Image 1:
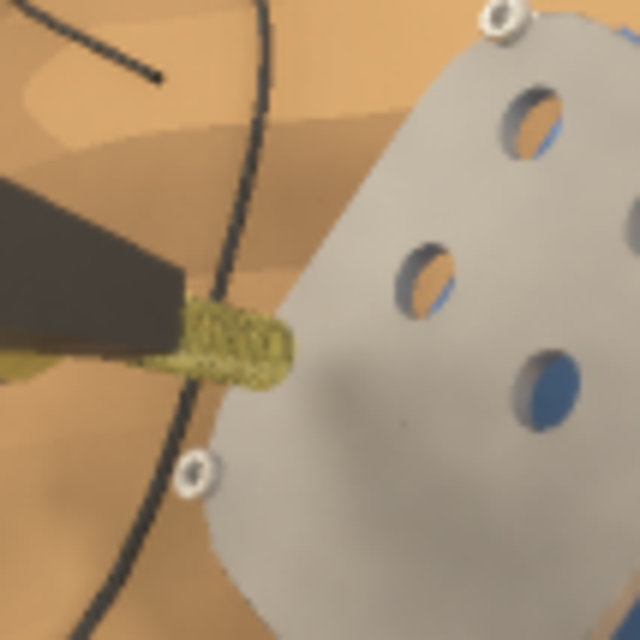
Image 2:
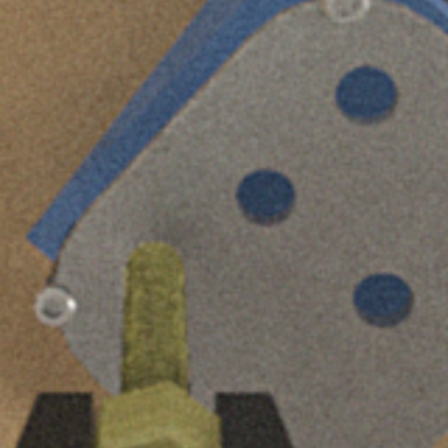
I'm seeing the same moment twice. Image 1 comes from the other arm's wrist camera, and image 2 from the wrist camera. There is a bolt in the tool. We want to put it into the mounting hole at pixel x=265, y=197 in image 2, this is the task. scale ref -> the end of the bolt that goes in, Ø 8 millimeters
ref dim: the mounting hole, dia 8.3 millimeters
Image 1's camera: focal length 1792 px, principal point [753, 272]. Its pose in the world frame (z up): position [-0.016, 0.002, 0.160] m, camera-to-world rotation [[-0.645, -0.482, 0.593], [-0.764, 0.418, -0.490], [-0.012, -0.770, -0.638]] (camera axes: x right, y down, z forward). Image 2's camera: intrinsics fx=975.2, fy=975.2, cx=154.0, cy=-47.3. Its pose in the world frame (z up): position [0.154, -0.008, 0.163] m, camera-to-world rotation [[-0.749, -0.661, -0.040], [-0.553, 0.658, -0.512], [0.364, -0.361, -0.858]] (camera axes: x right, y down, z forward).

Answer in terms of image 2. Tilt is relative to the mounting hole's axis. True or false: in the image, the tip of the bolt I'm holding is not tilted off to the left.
False

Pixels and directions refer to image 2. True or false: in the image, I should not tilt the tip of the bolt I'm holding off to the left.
True

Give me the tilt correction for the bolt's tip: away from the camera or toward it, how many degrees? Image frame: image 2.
Away from the camera, 6.7°

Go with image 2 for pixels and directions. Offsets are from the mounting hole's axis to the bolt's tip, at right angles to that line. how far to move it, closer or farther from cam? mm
closer, 8.4 mm

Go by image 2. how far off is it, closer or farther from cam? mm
farther, 8.4 mm

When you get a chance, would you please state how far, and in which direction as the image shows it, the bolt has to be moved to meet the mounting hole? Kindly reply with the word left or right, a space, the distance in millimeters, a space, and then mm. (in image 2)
right 14.1 mm

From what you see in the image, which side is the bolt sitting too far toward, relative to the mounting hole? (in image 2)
The left
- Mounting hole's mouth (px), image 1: [424, 281]
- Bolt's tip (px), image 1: [267, 354]
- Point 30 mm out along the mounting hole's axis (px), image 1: [202, 184]
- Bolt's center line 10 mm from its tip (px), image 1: [199, 339]
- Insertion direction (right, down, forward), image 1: [0.52, 0.30, 0.80]
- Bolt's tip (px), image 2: [154, 266]
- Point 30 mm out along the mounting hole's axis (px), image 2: [270, 313]
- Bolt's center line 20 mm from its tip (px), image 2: [155, 371]
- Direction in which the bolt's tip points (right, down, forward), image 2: [0.00, -0.29, 0.96]
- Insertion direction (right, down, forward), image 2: [0.10, -0.17, 0.98]
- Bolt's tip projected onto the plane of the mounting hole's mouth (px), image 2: [159, 243]
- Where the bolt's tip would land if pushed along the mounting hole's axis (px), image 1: [313, 370]
